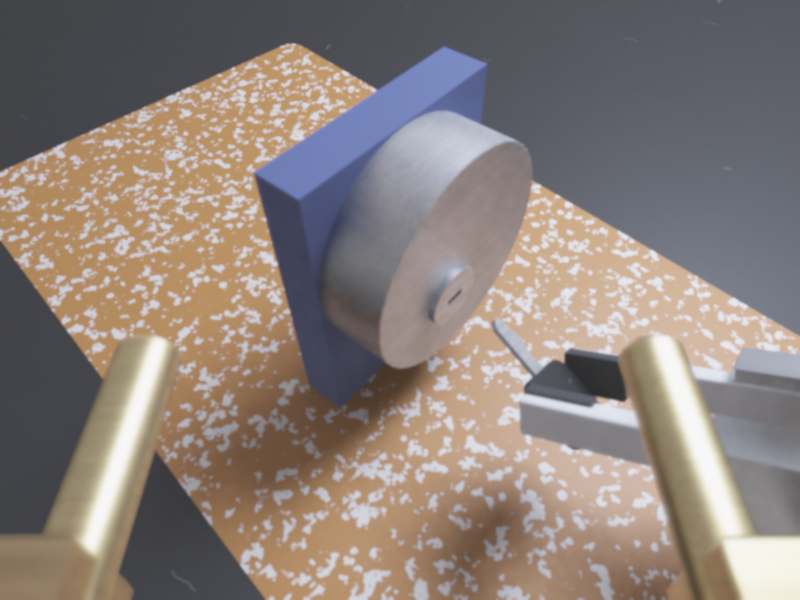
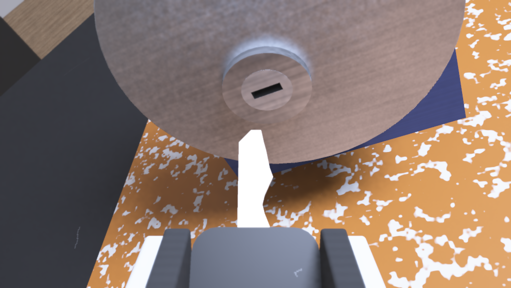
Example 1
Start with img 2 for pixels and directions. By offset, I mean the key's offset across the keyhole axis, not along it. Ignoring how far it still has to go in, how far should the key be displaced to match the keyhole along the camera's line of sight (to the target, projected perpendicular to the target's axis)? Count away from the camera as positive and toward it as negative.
+2.3 mm
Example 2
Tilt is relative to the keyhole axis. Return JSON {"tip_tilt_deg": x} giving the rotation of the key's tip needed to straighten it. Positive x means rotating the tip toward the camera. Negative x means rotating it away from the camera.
{"tip_tilt_deg": -21}
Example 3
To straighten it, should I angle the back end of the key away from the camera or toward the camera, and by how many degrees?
Toward the camera, 21 degrees
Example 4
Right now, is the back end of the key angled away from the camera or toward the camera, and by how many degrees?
Away from the camera, 21 degrees
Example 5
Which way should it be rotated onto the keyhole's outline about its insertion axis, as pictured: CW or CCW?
CCW
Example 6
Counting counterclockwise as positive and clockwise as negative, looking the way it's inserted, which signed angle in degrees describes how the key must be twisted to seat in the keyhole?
24°
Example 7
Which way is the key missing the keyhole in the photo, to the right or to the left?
It's missing it to the left.
